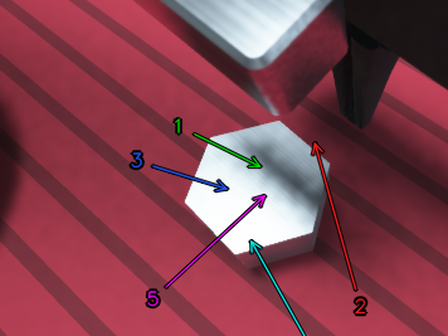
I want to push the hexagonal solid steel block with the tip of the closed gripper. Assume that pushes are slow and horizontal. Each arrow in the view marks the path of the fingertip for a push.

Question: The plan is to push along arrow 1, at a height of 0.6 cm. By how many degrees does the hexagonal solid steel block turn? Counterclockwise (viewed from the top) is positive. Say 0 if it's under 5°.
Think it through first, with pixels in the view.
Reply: The push goes from (194, 133) to (259, 166).
In the view, it goes mostly right.
The center of mass is at (263, 195). Projected to the push's height, it's at (265, 202).
The push's line passes above the center of mass.
Pushing right, above the center of mass, turns it clockwise.
Answer: -14
